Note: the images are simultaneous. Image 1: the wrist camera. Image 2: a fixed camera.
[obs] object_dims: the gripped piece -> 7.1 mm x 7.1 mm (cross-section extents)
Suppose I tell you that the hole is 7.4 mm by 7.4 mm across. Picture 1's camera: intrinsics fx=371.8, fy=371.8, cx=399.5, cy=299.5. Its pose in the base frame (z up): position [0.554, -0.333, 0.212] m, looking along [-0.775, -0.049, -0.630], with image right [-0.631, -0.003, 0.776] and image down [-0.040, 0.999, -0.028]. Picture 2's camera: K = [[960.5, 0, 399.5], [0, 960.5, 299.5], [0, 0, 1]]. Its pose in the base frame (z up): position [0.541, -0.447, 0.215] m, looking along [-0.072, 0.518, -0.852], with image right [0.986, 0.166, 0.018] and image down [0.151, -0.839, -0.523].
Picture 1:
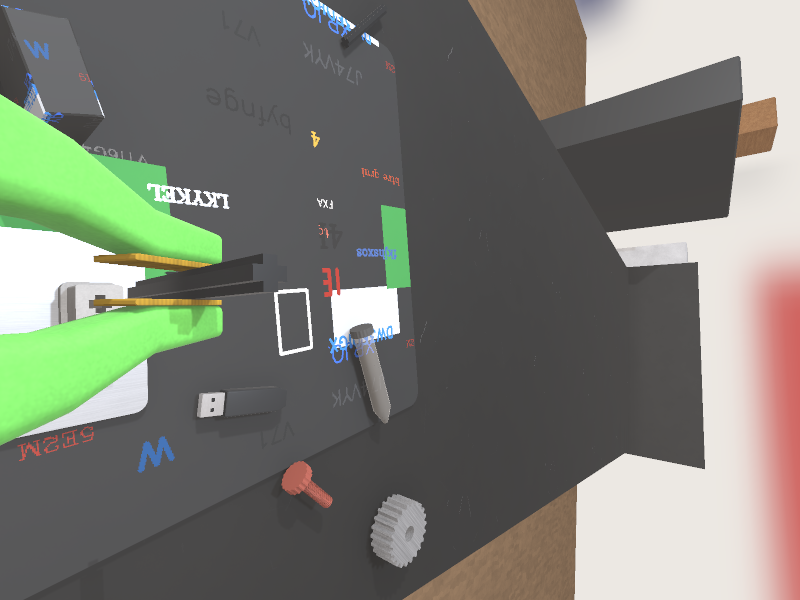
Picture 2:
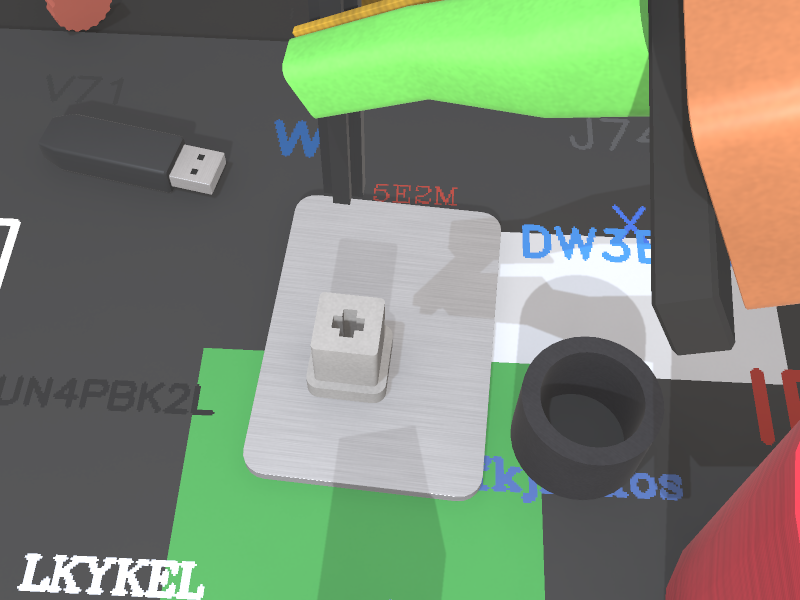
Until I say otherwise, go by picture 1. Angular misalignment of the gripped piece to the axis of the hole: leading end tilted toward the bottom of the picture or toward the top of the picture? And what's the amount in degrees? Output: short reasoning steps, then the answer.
Leading end at (141, 293)
50 mm back along its center line: (215, 281)
If it were straight, that would be at (215, 284)
The difference has a component of 3.0 px toward the top of the picture
At about 4.41 px/mm, that's 3.0 / 4.41 = 0.7 mm
Its back end leans asin(0.7 / 50) = 1° that way, so its leading end points toward the bottom of the picture
Final answer: 1° down
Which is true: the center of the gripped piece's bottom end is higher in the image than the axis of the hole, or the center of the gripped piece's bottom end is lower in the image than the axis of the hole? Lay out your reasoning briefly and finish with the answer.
Leading end at (141, 293), hole at (100, 303)
Gap along the axis ≈ 52.8 mm
Pushed straight in, it lands at (96, 298)
Its miss has a component of 5.2 px toward the top of the picture
Scale that way ≈ 2.49 px/mm
Offset = 5.2 / 2.49 = 2.1 mm
Final answer: Higher
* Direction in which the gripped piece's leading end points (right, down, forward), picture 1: [-0.77, 0.04, 0.63]
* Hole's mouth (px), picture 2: (348, 323)
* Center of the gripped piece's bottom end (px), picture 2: (344, 188)
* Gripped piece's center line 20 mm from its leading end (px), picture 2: (340, 113)
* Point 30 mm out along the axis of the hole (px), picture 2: (344, 249)
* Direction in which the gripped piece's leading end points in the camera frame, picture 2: [-0.02, 0.51, 0.86]
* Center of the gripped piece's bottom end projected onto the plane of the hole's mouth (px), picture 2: (351, 331)
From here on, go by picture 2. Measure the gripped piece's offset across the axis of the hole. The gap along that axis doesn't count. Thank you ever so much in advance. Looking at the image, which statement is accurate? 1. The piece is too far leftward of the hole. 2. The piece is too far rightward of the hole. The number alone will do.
2
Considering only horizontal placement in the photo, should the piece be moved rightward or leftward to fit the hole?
It should be moved leftward.
